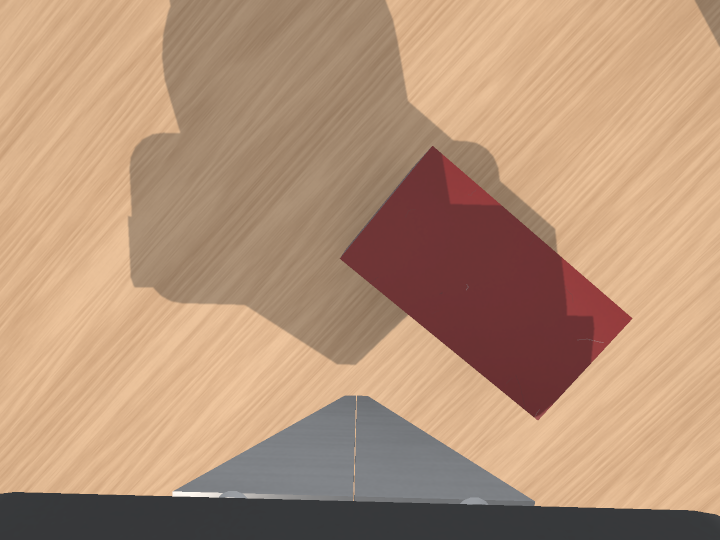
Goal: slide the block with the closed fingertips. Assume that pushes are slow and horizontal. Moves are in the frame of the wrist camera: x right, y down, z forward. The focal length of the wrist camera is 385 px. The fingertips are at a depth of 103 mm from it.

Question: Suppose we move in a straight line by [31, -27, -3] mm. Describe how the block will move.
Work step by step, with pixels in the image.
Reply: The push goes from [355, 421] to [473, 323].
In the image, it goes mostly right.
The center of mass is at [468, 279]. Projected to the push's height, it's at [475, 283].
The push's line passes below the center of mass.
Pushing right, below the center of mass, turns it counterclockwise.
Answer: It slides, and turns counterclockwise by about 25° (seen from above).

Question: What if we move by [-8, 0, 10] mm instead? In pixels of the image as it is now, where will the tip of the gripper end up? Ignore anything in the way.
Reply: [329, 407]

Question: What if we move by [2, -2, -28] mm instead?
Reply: [364, 466]

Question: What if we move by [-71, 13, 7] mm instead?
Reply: [109, 456]

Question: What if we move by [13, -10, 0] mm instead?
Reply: [405, 382]
